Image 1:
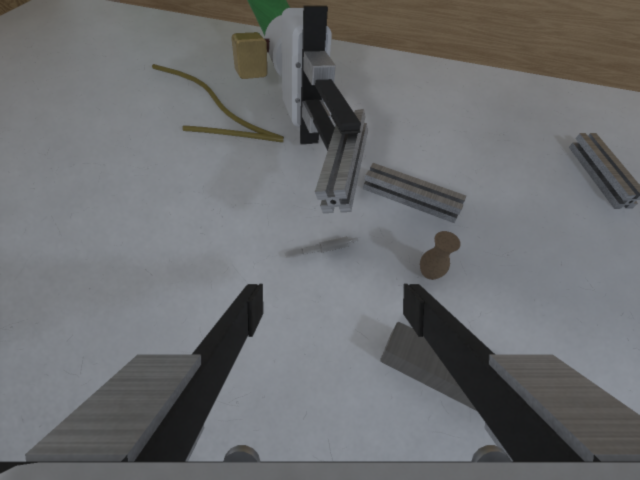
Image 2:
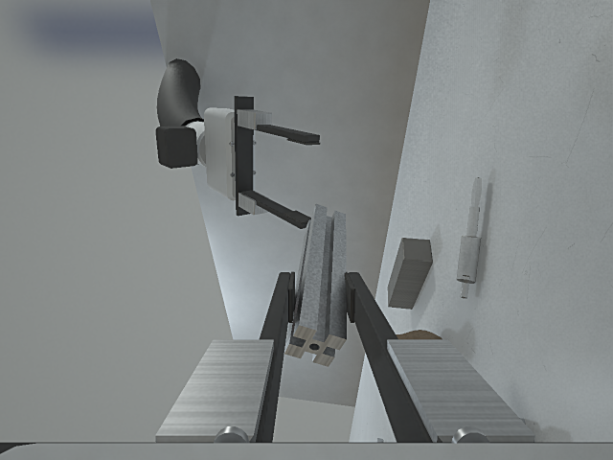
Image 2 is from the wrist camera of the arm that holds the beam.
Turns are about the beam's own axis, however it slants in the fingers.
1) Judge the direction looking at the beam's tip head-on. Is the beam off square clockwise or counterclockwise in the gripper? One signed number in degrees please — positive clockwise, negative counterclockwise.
-19
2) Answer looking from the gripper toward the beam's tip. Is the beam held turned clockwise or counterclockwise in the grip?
clockwise
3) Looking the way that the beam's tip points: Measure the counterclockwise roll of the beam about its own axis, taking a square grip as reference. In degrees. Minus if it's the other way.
-19
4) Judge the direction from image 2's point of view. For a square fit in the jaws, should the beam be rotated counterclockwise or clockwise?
counterclockwise
